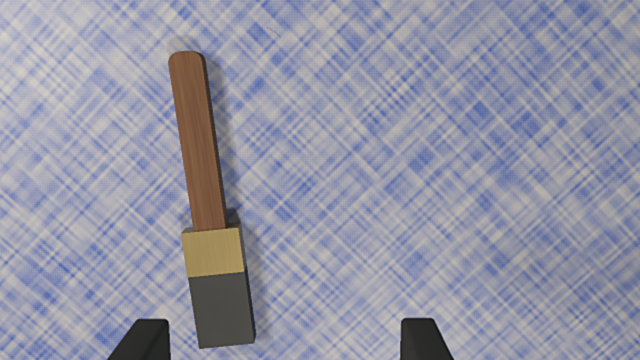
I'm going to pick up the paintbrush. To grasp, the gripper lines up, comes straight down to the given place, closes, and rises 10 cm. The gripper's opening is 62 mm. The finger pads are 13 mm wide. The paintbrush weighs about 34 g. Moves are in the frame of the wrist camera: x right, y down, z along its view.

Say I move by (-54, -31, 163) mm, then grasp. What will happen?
It's held firmly, and lifts cleanly.

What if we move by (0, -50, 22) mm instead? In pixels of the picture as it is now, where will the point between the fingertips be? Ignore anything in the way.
(290, 162)

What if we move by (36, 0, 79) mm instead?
(383, 287)

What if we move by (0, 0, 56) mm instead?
(295, 299)
